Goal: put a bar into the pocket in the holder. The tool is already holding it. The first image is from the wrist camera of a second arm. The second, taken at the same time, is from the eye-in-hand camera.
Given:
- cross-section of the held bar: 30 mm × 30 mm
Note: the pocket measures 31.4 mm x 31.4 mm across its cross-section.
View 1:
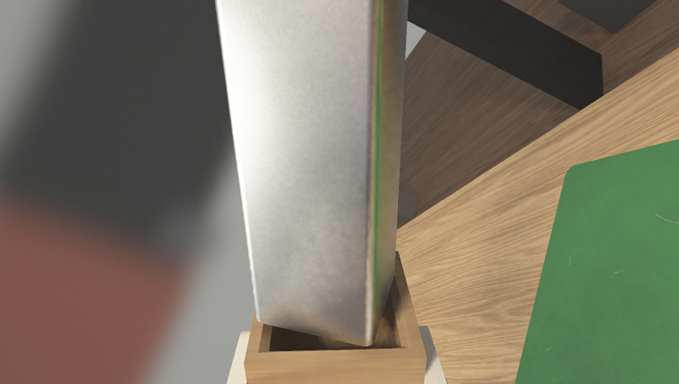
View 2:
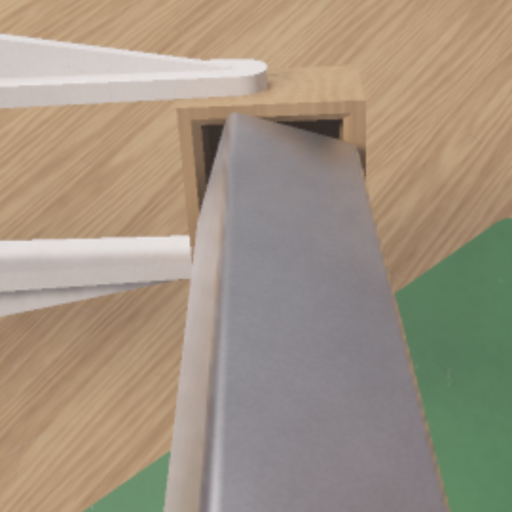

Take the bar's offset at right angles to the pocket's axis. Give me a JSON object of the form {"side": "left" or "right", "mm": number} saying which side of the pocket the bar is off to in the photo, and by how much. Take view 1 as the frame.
{"side": "left", "mm": 1}

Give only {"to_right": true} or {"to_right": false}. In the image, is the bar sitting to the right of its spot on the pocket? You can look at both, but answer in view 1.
{"to_right": false}

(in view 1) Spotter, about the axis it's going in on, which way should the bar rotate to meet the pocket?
Counterclockwise

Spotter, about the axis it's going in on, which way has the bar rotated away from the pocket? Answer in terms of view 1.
Clockwise
